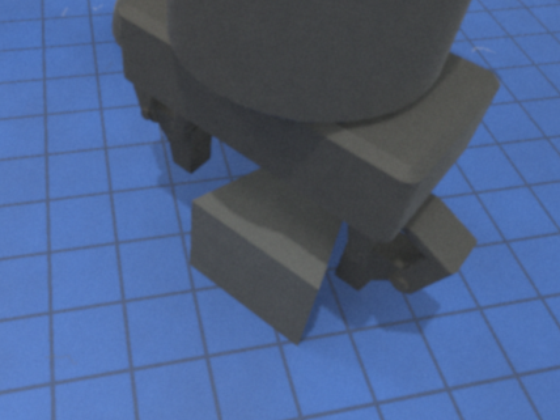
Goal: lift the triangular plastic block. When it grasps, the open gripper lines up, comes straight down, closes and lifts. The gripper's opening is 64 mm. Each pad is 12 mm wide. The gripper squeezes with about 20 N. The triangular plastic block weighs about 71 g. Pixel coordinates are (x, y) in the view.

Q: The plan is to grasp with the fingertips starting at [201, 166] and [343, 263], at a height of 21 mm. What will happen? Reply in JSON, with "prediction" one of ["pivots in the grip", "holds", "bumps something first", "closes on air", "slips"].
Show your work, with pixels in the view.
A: Way in: clear.
The fingers overlap it by 17 mm from their tips.
Width at the pads: 38 mm
Once gripped, the pads press on it about 15° from head-on.
Weight: about 71 g
Center of mass: [292, 226], 2 mm horizontally from the middle of where it's gripped
The pads can hold that.
Answer: {"prediction": "holds"}
